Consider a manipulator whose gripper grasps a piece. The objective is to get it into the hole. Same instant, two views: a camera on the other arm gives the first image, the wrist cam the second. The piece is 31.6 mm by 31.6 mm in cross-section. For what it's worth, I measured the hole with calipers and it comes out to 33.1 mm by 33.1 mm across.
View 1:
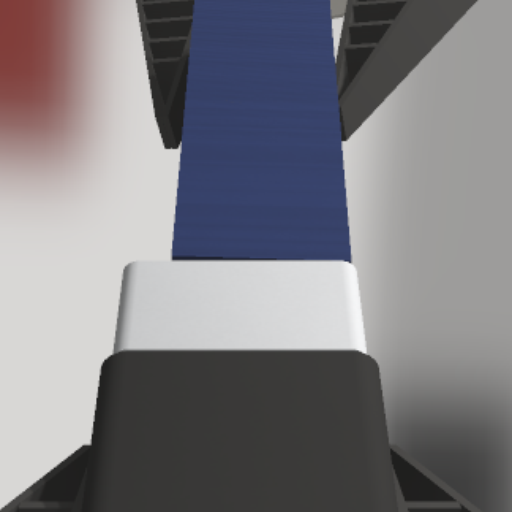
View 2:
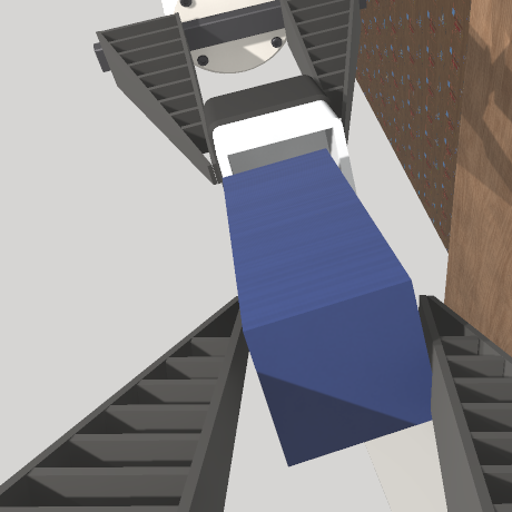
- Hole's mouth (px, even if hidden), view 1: (239, 345)
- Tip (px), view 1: (258, 320)
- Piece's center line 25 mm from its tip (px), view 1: (258, 231)
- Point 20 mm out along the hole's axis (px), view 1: (239, 272)
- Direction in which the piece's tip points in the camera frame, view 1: [-0.02, 0.73, -0.68]
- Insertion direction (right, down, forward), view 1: [0.00, 0.69, -0.72]
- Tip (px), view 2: (288, 211)
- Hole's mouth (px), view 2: (292, 190)
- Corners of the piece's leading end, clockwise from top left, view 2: (222, 177), (326, 148), (349, 242), (251, 271)
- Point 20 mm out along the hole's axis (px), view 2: (303, 215)
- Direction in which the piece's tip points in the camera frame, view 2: [-0.19, -0.34, 0.92]
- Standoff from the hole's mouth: 8.9 mm
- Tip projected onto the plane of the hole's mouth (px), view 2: (283, 199)
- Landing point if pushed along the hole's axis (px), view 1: (258, 354)
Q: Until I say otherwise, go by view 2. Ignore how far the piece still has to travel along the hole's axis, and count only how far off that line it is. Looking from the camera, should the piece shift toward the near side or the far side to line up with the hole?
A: Near side
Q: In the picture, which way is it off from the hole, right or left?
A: left
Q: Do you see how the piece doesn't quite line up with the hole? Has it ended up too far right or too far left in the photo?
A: It's ended up too far left.
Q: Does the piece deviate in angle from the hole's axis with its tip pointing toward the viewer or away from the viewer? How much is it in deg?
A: 3 deg away
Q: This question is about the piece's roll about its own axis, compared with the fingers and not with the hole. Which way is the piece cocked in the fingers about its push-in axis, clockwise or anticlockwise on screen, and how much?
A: anticlockwise, 13°
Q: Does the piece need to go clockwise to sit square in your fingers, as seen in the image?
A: Yes
